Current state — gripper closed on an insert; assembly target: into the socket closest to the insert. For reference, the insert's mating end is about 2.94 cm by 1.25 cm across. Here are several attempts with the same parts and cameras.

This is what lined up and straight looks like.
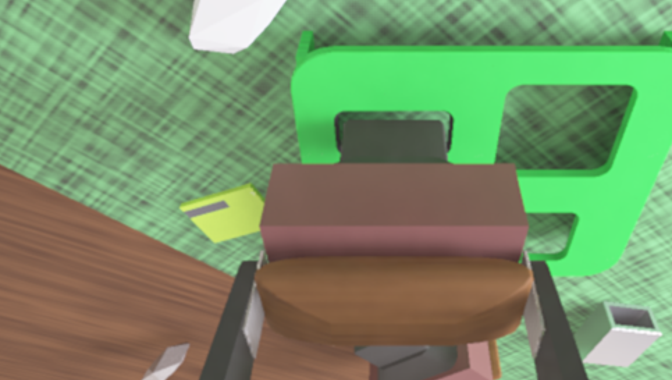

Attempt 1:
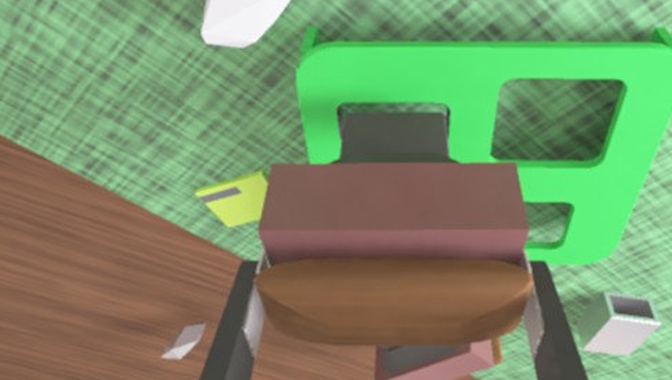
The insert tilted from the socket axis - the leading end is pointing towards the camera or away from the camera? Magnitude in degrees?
Towards, 3°

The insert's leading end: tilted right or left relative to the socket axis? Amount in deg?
Left, 2°

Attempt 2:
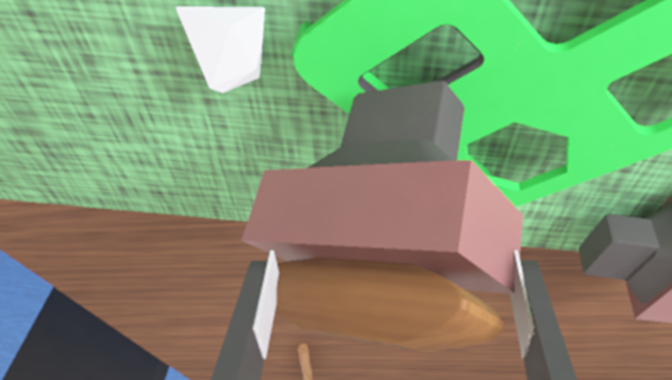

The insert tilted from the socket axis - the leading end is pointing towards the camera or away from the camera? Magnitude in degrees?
Towards, 14°

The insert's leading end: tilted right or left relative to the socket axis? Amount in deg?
Right, 7°

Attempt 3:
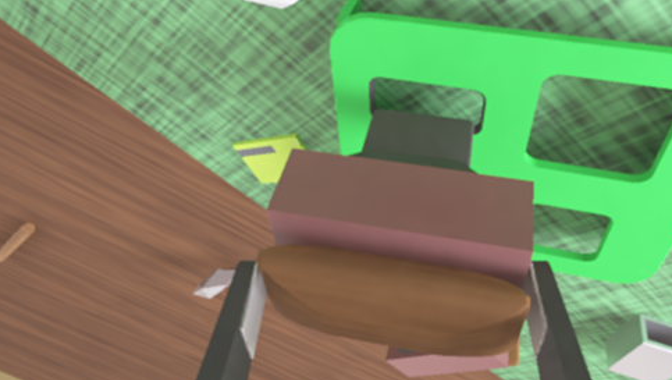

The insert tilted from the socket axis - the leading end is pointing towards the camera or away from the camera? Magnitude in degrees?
0°

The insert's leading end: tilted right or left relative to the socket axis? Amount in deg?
Left, 2°

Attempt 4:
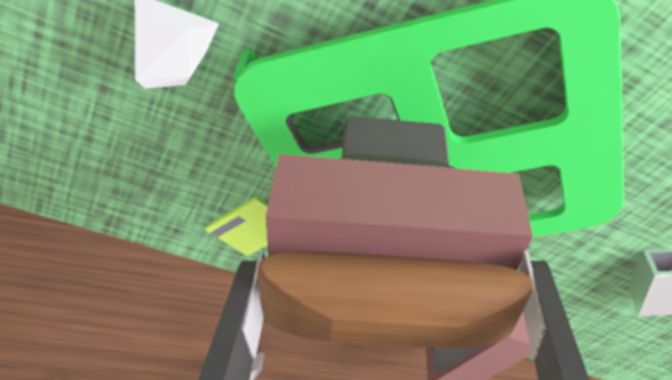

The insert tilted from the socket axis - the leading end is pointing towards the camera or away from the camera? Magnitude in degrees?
0°

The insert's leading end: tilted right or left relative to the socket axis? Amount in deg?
0°

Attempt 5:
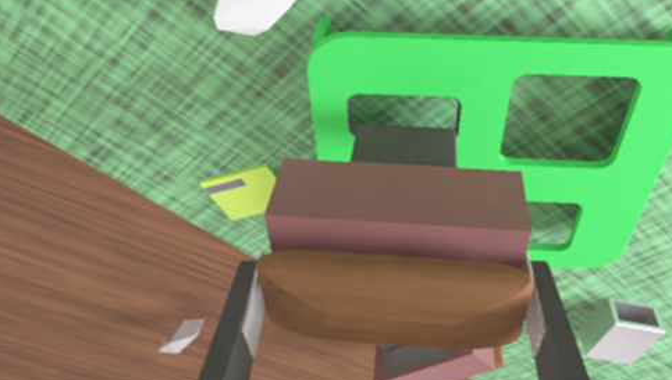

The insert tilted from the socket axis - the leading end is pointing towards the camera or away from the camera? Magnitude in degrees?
Away, 3°

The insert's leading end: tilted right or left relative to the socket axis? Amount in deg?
Right, 1°

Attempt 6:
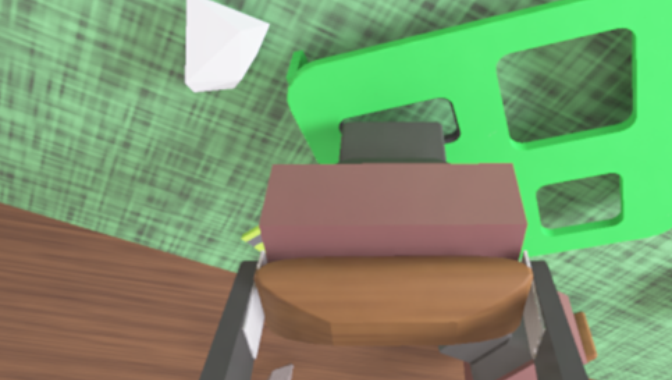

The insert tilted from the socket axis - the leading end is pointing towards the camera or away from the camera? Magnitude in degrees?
Away, 1°

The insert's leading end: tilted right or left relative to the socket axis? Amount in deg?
Left, 1°

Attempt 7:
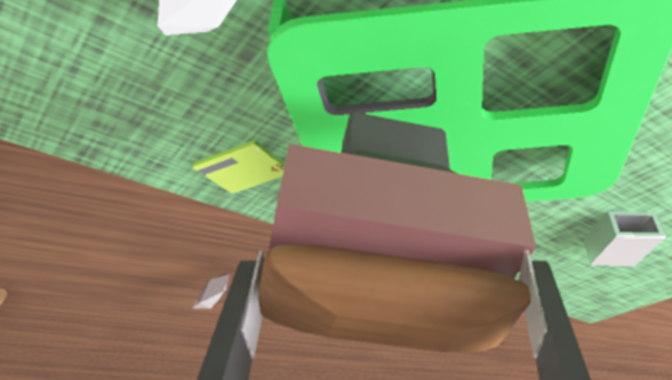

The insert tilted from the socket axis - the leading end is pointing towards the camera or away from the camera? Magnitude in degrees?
Away, 11°

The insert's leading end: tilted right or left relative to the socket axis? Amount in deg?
Right, 2°
